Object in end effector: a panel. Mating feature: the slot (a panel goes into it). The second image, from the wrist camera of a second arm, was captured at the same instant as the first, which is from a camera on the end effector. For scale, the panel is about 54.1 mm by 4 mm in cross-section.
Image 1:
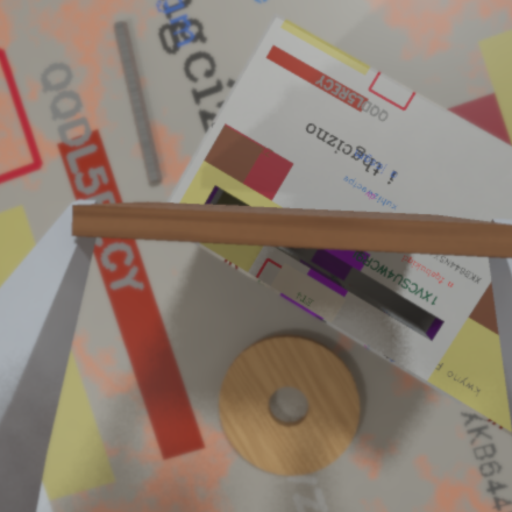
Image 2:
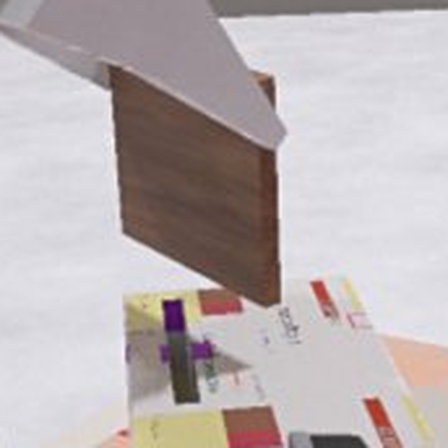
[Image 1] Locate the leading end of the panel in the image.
(288, 218)

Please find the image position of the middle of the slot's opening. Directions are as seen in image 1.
(321, 261)

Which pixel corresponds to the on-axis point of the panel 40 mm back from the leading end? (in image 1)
(288, 229)

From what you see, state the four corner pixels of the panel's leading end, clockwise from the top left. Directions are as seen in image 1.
(148, 201), (435, 214), (434, 236), (147, 222)

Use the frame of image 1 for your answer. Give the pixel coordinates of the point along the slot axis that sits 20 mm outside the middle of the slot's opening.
(323, 272)

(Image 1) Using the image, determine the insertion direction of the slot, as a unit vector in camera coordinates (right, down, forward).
[0.12, -0.05, 0.99]

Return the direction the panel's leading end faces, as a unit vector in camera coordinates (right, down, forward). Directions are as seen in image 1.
[0.09, -0.06, 0.99]

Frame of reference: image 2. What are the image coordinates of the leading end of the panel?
(195, 266)

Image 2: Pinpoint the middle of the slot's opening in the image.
(179, 346)

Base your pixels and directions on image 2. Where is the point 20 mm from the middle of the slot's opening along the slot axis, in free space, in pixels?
(172, 250)

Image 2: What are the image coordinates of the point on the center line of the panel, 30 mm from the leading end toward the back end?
(187, 121)

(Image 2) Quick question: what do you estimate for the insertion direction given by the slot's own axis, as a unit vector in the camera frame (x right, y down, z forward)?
[0.08, 0.93, 0.37]

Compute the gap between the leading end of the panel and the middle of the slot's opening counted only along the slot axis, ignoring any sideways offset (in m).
0.0127 m

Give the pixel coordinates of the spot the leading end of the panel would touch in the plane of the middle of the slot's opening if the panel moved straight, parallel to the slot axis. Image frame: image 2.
(199, 325)

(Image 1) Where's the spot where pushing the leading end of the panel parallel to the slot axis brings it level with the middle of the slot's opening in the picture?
(290, 216)

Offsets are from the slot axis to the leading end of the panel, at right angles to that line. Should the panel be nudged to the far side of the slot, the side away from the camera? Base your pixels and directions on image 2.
No

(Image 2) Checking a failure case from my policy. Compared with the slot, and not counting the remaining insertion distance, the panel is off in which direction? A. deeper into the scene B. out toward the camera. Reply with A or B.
A

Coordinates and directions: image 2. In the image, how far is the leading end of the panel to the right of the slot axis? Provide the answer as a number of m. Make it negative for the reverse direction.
0.0043

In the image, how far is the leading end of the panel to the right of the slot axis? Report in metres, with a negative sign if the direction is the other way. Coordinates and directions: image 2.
0.0043

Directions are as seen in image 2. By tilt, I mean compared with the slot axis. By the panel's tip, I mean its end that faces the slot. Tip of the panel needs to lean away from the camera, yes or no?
No

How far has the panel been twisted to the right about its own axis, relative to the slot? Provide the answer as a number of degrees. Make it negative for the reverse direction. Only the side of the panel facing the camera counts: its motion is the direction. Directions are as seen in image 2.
28
